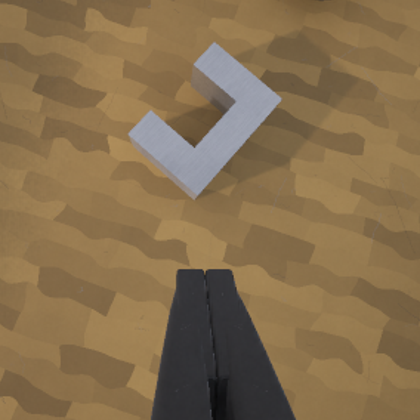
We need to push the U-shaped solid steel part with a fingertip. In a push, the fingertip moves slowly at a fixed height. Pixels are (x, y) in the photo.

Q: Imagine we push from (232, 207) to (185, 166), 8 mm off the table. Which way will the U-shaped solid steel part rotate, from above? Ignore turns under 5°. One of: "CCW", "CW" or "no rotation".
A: CW
